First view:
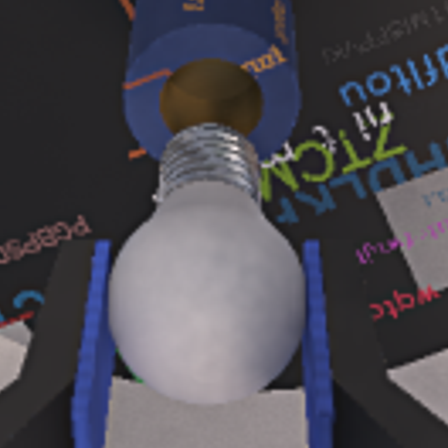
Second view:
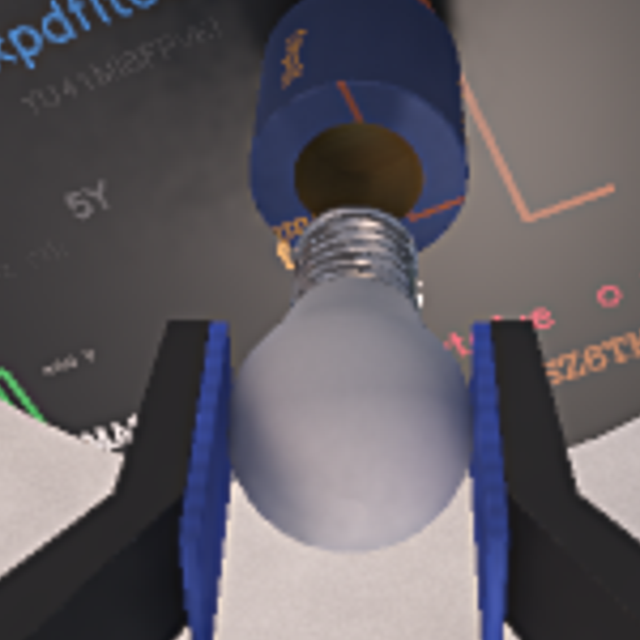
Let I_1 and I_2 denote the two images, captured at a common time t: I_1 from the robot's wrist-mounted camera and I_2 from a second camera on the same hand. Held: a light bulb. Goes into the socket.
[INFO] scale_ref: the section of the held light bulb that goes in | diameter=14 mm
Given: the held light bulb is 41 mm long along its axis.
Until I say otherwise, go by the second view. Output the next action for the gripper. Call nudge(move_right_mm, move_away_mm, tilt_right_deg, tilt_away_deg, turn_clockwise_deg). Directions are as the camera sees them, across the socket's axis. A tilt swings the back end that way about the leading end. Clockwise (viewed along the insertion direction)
nudge(0.0, -0.2, 0, 0, 0)
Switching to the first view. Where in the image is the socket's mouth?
(211, 104)
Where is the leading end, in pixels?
(209, 163)
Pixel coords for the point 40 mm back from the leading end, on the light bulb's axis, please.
(206, 365)
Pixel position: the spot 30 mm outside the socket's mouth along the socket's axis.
(208, 226)
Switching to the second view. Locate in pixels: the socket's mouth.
(358, 178)
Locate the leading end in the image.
(356, 255)
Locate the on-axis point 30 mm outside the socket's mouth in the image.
(354, 331)
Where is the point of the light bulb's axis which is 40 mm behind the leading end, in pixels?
(347, 504)
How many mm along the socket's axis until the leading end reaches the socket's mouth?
16 mm
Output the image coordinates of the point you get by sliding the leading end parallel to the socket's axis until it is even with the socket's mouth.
(358, 180)
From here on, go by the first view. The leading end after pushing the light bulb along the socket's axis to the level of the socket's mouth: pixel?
(211, 103)
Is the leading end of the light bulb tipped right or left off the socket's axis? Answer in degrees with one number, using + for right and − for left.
-0.2
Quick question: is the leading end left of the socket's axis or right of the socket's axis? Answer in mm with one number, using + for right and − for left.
0
